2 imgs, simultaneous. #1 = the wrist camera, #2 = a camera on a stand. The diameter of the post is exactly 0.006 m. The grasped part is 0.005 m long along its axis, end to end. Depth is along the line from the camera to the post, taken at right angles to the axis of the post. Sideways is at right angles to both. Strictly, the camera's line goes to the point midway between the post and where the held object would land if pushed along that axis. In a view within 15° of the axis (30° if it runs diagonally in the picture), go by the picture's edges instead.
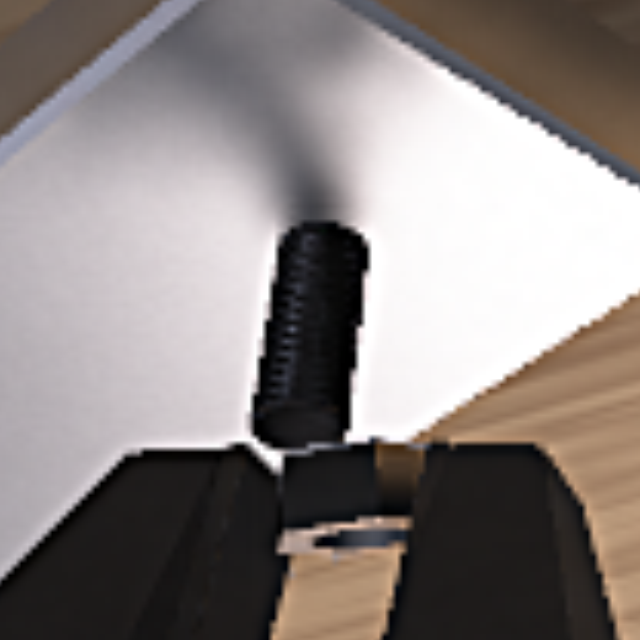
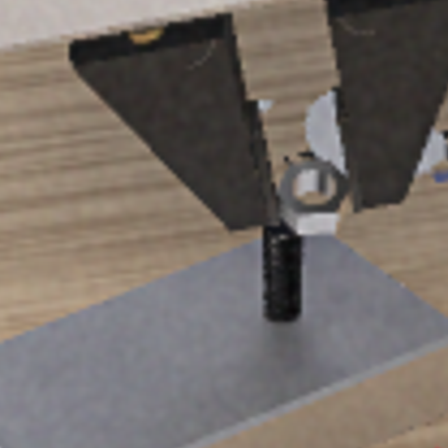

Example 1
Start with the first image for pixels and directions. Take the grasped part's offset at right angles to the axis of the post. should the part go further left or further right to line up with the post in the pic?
further left

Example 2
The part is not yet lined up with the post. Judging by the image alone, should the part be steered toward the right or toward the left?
Toward the left

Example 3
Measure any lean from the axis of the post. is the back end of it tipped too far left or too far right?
right

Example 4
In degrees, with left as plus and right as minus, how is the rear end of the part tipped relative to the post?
-7°

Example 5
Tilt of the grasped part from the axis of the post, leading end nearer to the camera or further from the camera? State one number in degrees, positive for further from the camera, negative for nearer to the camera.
-19

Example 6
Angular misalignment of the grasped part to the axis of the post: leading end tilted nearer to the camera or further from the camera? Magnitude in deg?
nearer, 19°

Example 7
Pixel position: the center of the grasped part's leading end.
[364, 459]

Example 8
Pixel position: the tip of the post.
[298, 430]

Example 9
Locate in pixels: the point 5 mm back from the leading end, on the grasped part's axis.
[366, 536]

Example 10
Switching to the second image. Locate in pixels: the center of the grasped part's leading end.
[313, 208]

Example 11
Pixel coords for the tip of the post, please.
[283, 225]

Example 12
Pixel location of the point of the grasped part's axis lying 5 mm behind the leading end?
[313, 187]

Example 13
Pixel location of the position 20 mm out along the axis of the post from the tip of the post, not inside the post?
[284, 108]

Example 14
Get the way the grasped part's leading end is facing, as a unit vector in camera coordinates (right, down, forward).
[0.17, 0.57, 0.80]

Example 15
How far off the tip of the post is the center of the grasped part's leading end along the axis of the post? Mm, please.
3 mm

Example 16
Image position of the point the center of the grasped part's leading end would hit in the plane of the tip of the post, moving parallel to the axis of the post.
[312, 225]

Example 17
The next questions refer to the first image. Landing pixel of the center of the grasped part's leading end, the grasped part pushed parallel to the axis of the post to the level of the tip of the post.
[369, 421]

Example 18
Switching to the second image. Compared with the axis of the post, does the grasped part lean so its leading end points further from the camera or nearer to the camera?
further

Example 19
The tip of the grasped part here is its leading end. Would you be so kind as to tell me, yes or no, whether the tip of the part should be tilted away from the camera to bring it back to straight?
No
